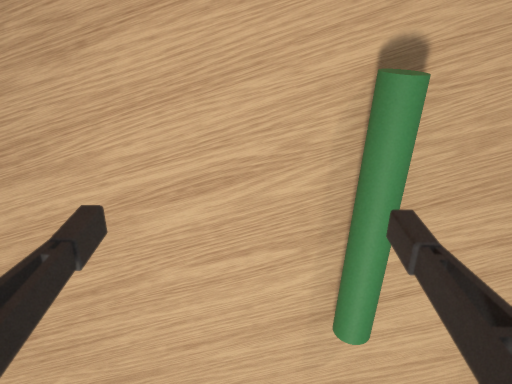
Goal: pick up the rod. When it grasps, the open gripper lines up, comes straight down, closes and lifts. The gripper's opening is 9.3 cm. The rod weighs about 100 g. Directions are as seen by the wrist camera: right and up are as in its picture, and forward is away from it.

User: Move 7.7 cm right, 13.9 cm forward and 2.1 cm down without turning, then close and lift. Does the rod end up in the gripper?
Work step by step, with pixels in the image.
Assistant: Open fingertips: (296, 235) and (431, 237)
Their height above the table: 0.5 cm
Way in: clear.
The fingers overlap it by 2.3 cm from their tips.
Width at the pads: 2.7 cm
Once gripped, the pads press on it head-on.
Weight: about 100 g
Center of mass: (373, 221), 1.7 cm horizontally from the middle of where it's gripped
The pads can hold that.
Answer: Yes.

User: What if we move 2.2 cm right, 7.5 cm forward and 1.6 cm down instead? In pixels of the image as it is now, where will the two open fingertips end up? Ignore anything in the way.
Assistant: (204, 240) and (381, 243)

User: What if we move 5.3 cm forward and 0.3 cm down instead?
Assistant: (149, 217) and (349, 219)

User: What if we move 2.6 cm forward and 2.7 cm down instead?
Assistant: (131, 282) and (365, 285)
